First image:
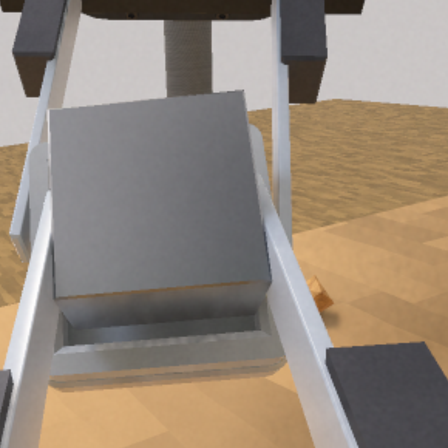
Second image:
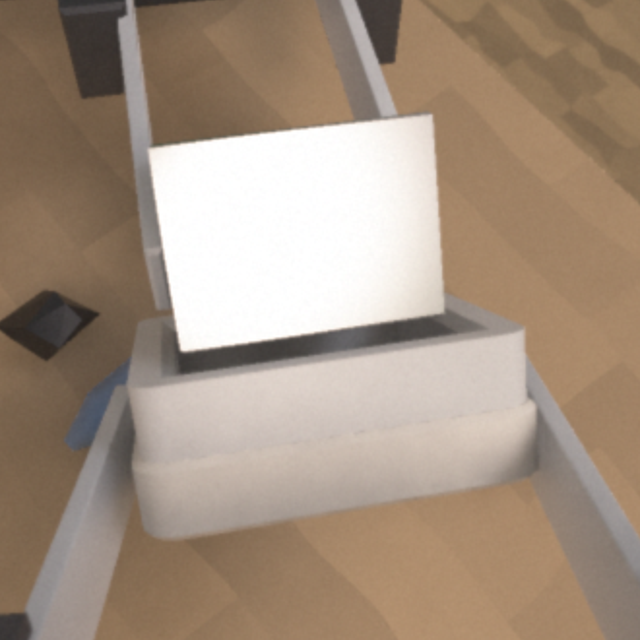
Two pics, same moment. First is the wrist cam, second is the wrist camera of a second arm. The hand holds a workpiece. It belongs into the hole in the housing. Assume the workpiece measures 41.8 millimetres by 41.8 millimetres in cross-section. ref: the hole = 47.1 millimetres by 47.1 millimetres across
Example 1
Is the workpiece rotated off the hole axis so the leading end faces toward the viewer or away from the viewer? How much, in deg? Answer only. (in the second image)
0 deg

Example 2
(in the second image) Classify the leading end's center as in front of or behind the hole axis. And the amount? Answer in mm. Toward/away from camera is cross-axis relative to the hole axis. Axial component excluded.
0.3 mm in front

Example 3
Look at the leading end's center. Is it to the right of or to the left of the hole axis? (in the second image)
Left

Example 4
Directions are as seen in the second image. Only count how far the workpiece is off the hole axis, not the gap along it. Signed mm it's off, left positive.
1.0 mm

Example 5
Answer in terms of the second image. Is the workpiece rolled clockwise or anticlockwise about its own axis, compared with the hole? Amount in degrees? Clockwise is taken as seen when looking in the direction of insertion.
0 deg
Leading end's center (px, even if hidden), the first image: [156, 238]
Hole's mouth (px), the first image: [152, 242]
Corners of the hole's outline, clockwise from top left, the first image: [55, 165], [236, 147], [261, 328], [62, 345]
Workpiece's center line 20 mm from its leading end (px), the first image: [154, 208]
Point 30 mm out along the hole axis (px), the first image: [148, 195]
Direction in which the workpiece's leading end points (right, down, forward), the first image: [0.07, 0.33, 0.94]
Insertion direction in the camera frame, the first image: [0.07, 0.33, 0.94]
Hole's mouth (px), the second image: [302, 324]
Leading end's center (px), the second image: [295, 313]
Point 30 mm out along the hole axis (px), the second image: [282, 150]
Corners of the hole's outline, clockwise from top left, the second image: [171, 320], [394, 289], [473, 328], [173, 373]
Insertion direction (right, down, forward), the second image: [0.12, 0.94, 0.31]
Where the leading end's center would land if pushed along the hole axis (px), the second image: [296, 325]
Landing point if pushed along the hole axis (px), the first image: [157, 241]
